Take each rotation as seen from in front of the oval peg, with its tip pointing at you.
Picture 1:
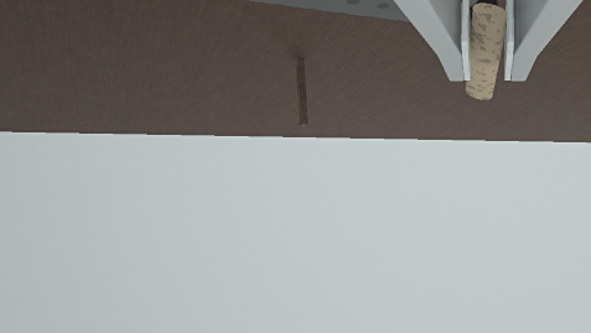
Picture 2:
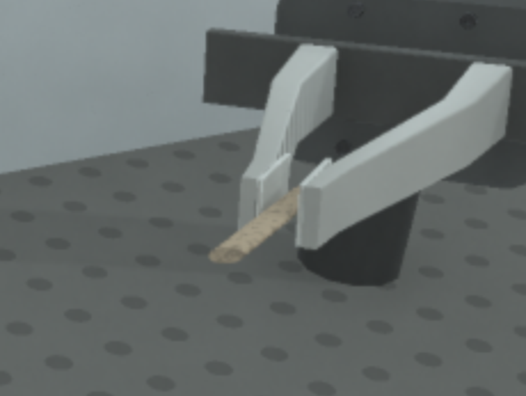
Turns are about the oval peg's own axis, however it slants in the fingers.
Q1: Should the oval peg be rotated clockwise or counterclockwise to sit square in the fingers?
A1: clockwise
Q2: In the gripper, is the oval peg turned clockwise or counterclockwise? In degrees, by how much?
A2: 14.7° counterclockwise
